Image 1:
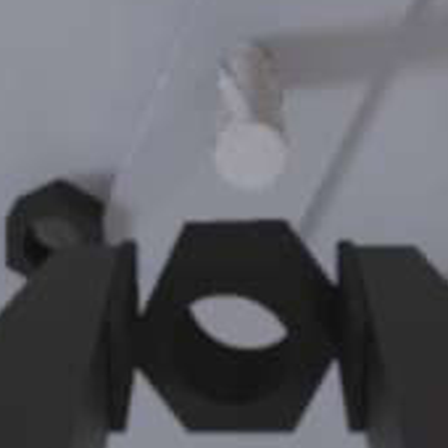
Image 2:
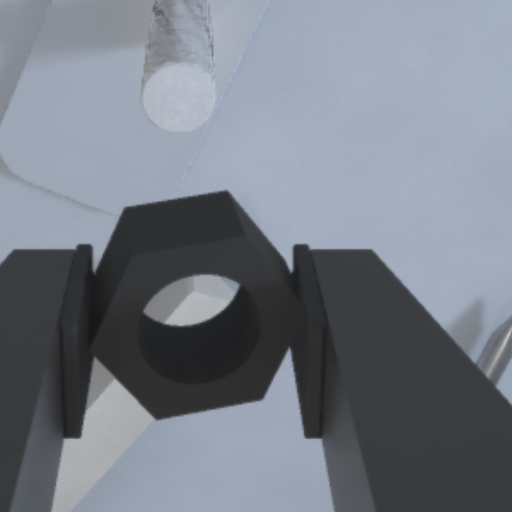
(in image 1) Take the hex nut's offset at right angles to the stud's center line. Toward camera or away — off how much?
2.6 mm toward the camera.
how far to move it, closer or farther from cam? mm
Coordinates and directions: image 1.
farther, 2.6 mm
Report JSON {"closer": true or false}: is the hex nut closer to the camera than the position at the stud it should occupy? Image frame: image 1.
{"closer": true}
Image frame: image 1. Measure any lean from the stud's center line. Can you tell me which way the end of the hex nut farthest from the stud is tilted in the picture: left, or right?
Left
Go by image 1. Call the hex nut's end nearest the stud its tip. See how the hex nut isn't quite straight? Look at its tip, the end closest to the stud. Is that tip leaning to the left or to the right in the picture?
Right
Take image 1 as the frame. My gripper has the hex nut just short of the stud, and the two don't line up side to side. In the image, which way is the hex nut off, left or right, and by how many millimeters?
Left, 1.4 mm
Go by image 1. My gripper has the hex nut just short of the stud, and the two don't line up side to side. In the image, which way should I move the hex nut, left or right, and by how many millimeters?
Right, 1.4 mm
